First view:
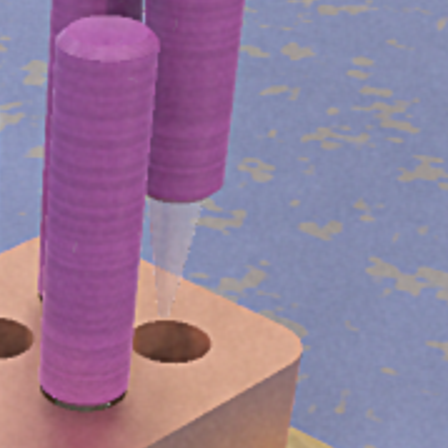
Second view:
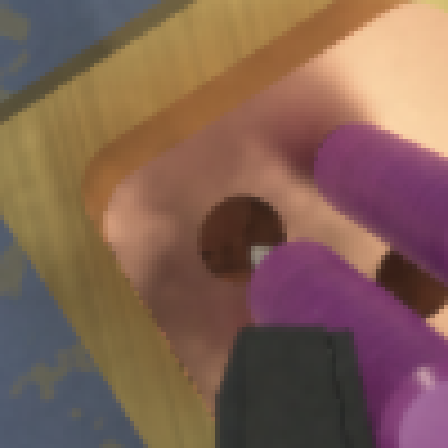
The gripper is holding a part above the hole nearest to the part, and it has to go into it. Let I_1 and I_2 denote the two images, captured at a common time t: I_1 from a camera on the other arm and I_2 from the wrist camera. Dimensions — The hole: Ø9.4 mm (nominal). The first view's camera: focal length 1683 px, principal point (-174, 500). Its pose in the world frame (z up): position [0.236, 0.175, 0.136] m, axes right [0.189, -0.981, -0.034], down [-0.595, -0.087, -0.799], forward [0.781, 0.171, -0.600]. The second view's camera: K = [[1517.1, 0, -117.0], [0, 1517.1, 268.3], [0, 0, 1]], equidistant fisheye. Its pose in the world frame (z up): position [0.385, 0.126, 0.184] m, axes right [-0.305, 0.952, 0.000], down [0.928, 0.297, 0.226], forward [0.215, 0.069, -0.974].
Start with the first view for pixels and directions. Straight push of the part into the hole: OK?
Yes. It's lined up and straight, so slide it straight in.
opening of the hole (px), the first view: (169, 341)
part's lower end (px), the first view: (163, 315)
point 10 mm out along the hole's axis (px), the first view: (177, 263)
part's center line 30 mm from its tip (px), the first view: (189, 61)
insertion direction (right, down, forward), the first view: [0.03, 0.80, 0.60]
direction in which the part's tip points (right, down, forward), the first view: [0.03, 0.80, 0.60]
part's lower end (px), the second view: (256, 252)
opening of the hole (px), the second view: (242, 239)
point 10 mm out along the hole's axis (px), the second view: (265, 261)
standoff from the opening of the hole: 3.1 mm
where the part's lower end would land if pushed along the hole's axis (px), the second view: (248, 246)
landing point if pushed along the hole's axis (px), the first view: (161, 338)
